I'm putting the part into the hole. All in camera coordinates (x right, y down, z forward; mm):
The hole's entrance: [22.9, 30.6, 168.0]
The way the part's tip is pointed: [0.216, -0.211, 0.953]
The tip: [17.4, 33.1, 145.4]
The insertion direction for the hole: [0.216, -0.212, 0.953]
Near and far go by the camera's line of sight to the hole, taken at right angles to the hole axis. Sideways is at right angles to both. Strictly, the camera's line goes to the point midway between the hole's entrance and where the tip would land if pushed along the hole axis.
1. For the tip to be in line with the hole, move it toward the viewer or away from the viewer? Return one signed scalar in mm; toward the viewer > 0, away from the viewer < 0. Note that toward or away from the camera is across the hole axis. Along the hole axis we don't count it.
-2.4

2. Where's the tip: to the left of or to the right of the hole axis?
left

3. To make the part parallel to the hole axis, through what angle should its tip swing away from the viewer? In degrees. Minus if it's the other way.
0
